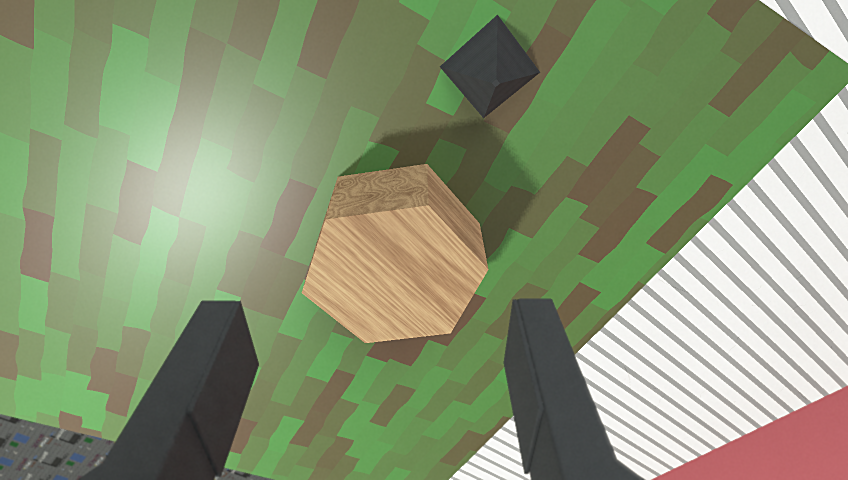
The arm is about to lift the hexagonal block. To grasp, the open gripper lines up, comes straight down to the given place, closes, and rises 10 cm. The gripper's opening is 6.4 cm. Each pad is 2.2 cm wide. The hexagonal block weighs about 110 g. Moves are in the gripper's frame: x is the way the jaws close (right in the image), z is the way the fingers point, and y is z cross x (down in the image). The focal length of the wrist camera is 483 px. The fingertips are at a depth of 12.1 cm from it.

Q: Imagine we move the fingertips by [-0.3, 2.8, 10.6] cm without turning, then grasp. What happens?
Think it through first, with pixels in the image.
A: Open fingertips: [320, 206] and [459, 206]
Their height above the table: 1.3 cm
Way in: a finger hits the hexagonal block at [465, 244].
Answer: A finger hits the hexagonal block on the way in.
